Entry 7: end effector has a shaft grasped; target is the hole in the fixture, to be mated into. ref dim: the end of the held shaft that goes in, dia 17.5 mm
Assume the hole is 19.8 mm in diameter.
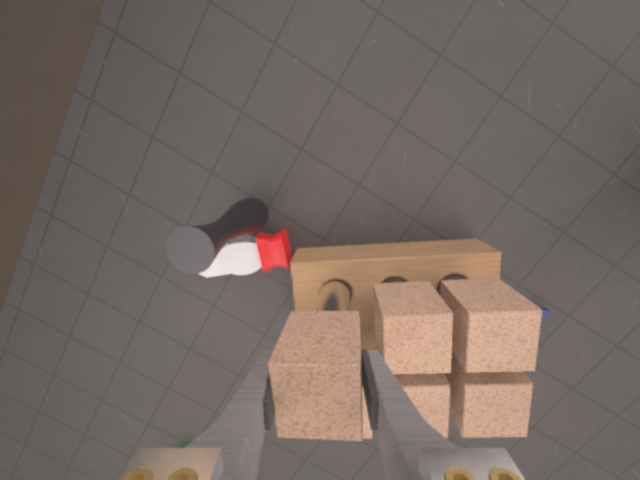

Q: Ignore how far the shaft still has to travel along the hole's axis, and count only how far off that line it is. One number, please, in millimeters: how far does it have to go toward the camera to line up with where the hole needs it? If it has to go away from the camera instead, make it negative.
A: -2.9 mm
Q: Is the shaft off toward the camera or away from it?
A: toward
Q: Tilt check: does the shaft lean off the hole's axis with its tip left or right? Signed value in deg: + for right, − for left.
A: 3
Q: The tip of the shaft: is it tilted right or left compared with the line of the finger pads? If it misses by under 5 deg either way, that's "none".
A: right
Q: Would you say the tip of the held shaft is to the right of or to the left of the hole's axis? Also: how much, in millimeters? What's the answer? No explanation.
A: 0.9 mm left
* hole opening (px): x=336, y=294
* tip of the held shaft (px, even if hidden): x=334, y=294
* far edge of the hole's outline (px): x=336, y=309
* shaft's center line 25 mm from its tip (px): x=331, y=314
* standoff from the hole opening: 5.2 mm
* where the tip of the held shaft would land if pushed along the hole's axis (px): x=335, y=290
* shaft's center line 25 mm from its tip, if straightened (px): x=334, y=314
